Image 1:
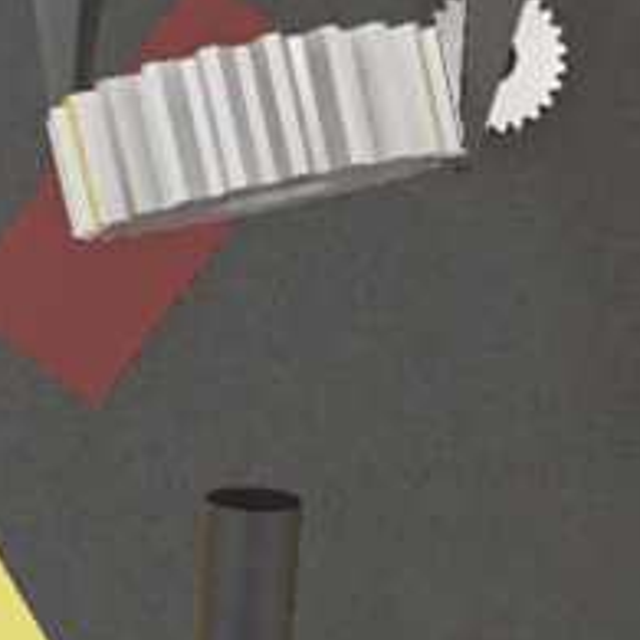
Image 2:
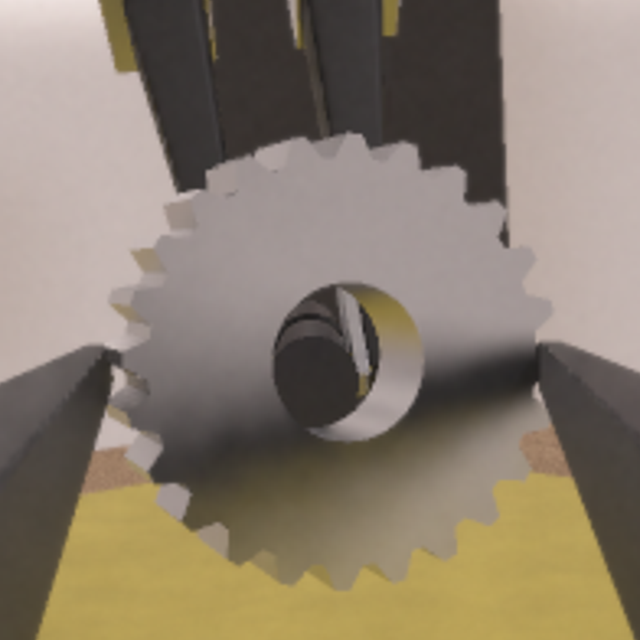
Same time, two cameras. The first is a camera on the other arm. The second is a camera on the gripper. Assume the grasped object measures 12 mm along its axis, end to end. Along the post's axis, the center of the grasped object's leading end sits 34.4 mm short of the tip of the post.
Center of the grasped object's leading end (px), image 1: (273, 197)
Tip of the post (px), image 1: (253, 498)
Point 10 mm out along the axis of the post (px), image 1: (259, 413)
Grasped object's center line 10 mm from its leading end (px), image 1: (252, 104)
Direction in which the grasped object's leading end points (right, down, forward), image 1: [0.21, 0.97, 0.08]
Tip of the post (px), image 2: (313, 382)
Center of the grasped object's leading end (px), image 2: (310, 355)
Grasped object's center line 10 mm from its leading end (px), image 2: (341, 360)
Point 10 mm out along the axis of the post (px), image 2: (313, 388)
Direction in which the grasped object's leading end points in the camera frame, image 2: [-0.26, 0.00, 0.96]
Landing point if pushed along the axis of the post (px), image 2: (309, 339)
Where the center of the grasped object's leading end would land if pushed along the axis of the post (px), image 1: (251, 510)
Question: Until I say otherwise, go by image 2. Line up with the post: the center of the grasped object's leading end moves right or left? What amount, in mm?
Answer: 0 mm
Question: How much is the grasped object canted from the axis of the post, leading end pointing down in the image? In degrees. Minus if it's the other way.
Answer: 0
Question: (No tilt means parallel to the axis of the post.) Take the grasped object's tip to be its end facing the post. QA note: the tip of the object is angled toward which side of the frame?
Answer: Left
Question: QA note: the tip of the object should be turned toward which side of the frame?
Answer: Right
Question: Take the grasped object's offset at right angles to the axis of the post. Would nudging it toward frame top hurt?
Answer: Yes
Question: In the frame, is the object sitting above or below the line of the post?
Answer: Above
